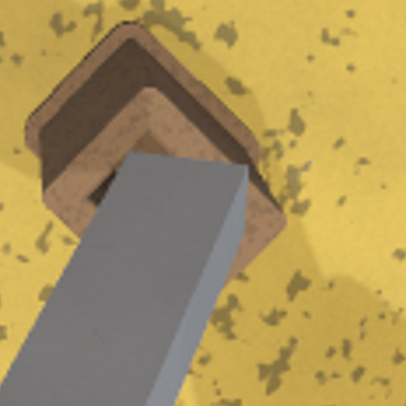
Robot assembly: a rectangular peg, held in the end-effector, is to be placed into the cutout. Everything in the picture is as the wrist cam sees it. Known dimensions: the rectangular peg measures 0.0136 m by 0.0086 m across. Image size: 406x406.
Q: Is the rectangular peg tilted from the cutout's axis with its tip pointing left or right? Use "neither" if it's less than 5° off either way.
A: right
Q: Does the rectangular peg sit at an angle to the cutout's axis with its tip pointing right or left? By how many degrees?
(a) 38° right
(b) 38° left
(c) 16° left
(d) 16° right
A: d
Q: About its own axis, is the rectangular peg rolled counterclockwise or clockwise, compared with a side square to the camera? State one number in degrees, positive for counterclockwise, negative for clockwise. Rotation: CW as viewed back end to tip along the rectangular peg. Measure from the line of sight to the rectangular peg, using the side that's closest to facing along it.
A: 21
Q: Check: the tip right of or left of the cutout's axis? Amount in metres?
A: right, 0.002 m
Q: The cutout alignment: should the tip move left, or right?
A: left
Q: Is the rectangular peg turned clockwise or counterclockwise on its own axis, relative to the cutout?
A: counterclockwise
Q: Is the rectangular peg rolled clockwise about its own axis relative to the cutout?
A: no
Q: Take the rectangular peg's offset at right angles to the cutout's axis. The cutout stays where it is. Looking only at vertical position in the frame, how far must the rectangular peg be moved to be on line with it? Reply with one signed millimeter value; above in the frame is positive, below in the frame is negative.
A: -5 mm
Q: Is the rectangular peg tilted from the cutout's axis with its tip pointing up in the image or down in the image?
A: up
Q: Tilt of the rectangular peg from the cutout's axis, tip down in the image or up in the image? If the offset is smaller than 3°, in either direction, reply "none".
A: up
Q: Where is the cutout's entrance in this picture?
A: (164, 210)
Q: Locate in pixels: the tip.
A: (187, 192)
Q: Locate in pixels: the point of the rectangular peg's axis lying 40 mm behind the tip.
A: (102, 369)
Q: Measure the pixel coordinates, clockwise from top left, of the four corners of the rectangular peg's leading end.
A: (129, 151), (249, 165), (244, 234), (127, 219)
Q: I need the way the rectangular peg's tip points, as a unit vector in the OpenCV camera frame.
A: [0.27, -0.56, 0.78]
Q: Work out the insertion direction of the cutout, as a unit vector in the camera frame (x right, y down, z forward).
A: [0.00, -0.36, 0.93]
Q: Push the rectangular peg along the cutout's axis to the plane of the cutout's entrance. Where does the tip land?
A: (179, 172)
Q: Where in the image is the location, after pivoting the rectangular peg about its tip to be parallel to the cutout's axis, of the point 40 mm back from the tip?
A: (221, 280)
